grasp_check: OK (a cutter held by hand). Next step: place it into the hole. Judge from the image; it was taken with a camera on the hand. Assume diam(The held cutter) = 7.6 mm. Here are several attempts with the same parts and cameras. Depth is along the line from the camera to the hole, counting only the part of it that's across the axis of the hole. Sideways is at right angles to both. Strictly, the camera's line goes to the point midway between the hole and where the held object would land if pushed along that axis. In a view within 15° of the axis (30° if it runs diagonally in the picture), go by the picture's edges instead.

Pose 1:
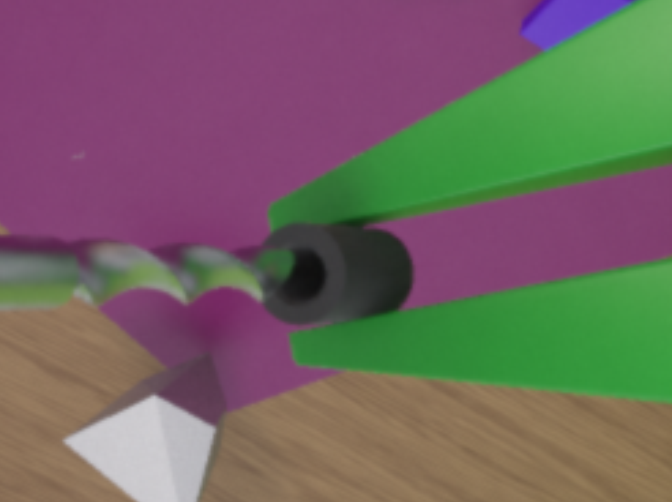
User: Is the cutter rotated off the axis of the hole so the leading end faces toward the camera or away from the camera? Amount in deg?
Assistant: 0°

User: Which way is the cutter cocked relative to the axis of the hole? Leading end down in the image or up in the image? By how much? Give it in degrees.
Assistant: 0°

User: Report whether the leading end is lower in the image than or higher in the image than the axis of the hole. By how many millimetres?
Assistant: 0.0 mm

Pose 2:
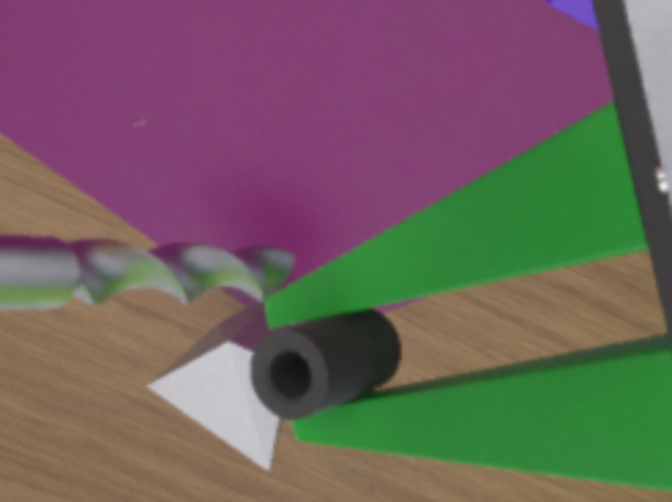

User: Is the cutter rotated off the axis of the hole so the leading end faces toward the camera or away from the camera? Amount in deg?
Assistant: away, 7°

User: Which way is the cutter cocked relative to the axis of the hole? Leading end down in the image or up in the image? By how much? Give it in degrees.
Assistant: down, 6°

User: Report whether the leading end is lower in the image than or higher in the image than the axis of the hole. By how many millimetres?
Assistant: higher, 14.8 mm

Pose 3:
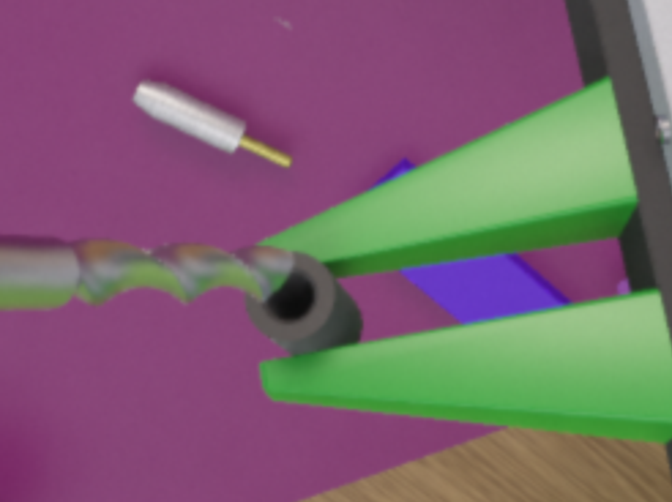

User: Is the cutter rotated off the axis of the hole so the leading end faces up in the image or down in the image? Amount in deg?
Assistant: up, 12°

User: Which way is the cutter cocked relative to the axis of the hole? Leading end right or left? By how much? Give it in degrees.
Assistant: right, 14°

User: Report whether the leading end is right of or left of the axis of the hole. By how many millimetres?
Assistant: right, 5.0 mm

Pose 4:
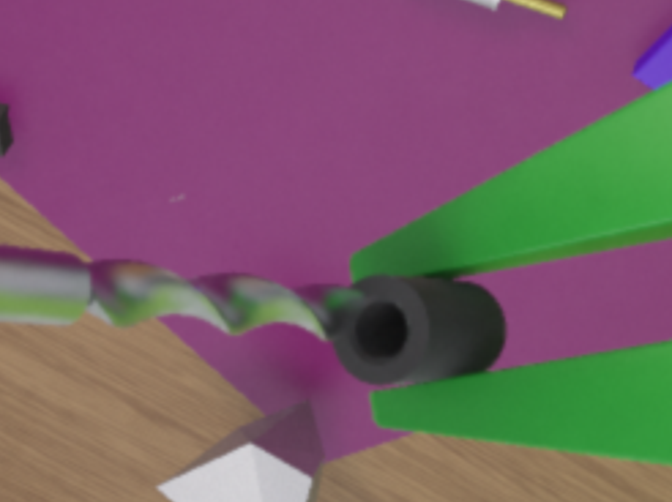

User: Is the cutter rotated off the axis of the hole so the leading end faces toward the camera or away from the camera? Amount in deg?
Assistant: toward, 5°

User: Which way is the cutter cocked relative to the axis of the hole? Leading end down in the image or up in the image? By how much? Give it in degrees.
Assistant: down, 2°

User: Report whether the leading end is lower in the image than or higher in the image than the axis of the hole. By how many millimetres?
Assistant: higher, 2.0 mm

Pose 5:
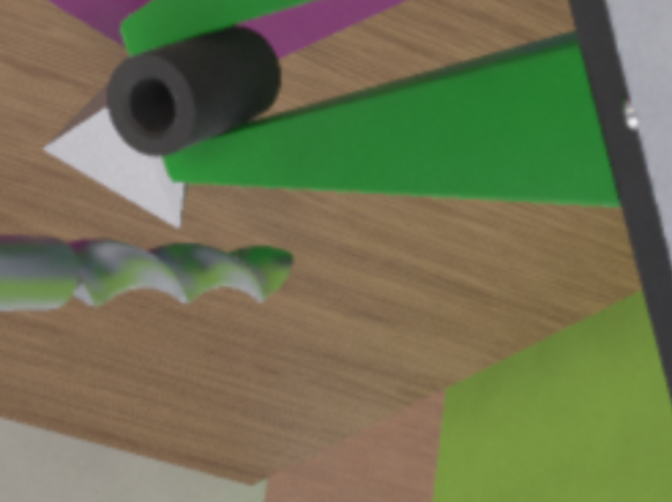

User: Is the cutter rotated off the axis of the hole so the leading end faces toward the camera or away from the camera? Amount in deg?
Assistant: away, 8°

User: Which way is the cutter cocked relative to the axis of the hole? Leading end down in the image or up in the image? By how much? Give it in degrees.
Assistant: down, 16°

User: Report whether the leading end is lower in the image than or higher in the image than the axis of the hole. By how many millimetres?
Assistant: lower, 28.2 mm

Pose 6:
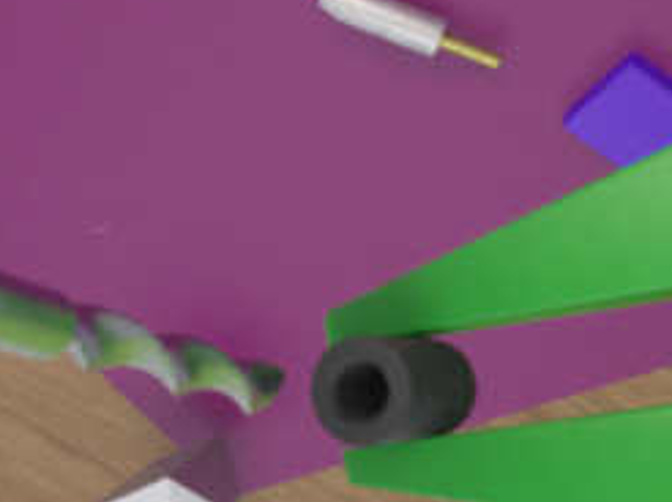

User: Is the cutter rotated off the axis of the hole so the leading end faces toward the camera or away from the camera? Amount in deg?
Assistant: away, 1°

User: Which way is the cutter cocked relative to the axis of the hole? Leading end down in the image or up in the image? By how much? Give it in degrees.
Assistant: down, 9°

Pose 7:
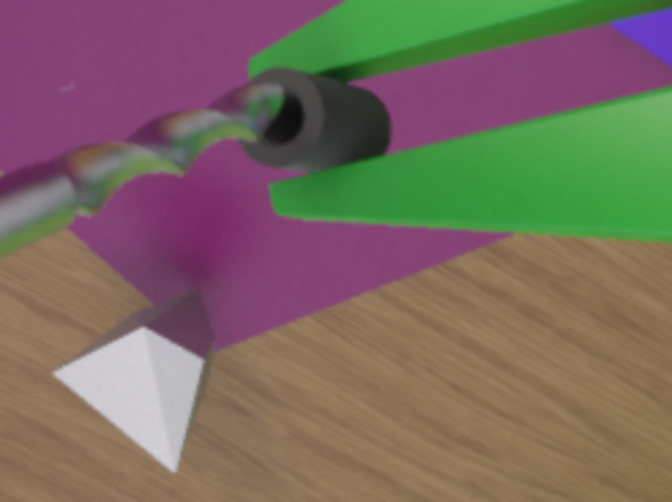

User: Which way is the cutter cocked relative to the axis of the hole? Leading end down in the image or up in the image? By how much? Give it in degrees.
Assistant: up, 16°

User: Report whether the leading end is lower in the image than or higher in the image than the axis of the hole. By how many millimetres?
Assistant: higher, 1.1 mm

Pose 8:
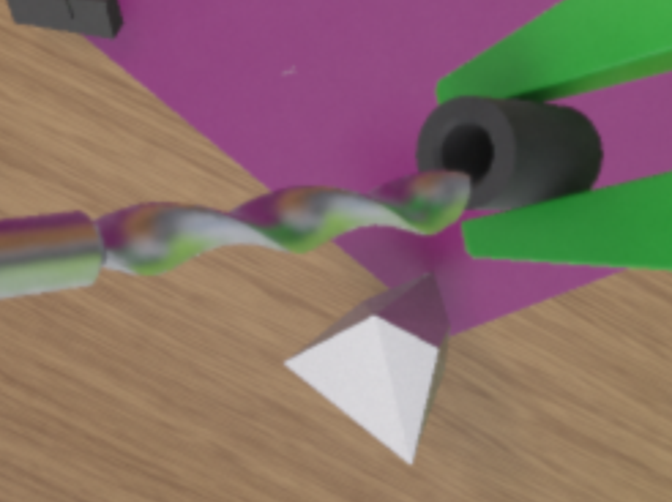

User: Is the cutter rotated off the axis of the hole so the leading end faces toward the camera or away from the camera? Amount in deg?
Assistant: toward, 16°

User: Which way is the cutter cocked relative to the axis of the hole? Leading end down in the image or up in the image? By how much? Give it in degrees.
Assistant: up, 5°

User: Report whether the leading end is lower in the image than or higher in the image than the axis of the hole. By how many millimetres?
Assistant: lower, 5.8 mm
